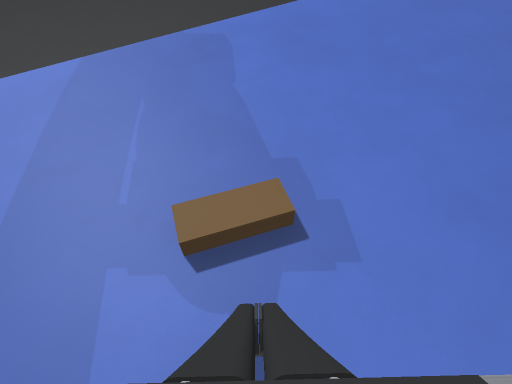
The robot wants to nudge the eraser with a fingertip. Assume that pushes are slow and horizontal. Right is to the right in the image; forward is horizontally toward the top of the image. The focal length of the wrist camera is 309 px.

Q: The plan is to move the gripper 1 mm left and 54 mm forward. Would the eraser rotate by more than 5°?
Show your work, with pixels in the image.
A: The push goes from [258, 319] to [256, 214].
In the image, it goes mostly up.
The center of mass is at [233, 214].
The push's line passes right of the center of mass.
Pushing up, right of the center of mass, turns it counterclockwise.
Answer: Yes.
